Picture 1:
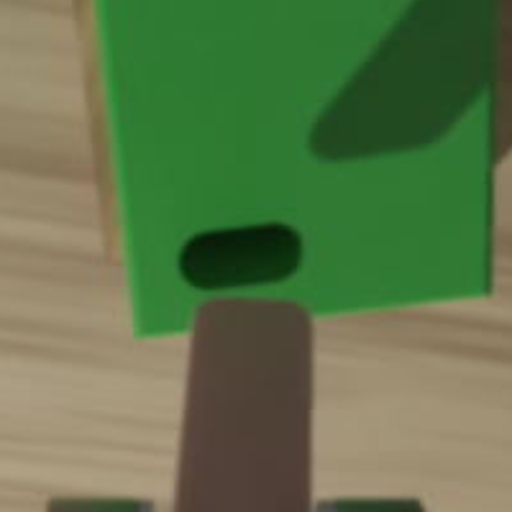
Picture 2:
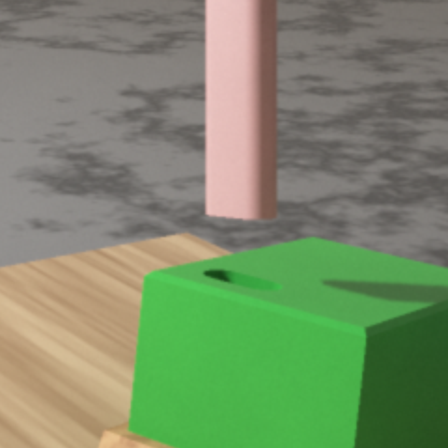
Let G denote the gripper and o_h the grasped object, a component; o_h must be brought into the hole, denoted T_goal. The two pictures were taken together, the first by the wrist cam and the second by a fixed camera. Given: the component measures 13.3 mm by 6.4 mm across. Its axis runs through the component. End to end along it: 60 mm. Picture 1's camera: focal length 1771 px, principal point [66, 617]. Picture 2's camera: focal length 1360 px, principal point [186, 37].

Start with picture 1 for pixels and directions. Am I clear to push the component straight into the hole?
No. Swing the component's back end 7° to the right, pivoting on its tip. Twist it 8° anticlockwise, as seen from its back end. Shift the component 2.4 mm toward the viewer. Then guide it straight in.
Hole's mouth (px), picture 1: [241, 257]
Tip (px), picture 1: [251, 324]
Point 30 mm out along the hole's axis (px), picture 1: [268, 396]
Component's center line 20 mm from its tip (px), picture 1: [246, 425]
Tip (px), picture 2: [241, 215]
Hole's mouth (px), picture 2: [242, 279]
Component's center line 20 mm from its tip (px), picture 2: [241, 93]
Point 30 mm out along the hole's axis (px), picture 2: [261, 101]
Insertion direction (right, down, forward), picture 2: [-0.10, 0.99, 0.06]
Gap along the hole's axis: 11.1 mm
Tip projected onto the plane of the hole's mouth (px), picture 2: [234, 281]
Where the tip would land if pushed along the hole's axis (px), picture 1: [242, 276]
